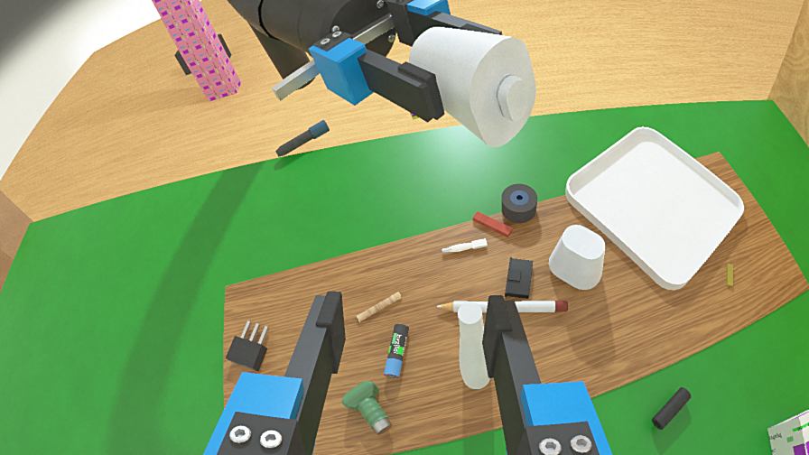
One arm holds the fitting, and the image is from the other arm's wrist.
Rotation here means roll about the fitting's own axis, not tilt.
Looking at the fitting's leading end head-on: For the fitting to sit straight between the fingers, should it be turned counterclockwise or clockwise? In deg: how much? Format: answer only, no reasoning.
clockwise, 11°
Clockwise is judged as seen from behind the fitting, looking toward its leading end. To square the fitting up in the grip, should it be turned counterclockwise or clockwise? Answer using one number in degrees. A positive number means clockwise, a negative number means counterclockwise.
-11
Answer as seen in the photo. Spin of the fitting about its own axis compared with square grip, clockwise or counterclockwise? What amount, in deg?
counterclockwise, 11°
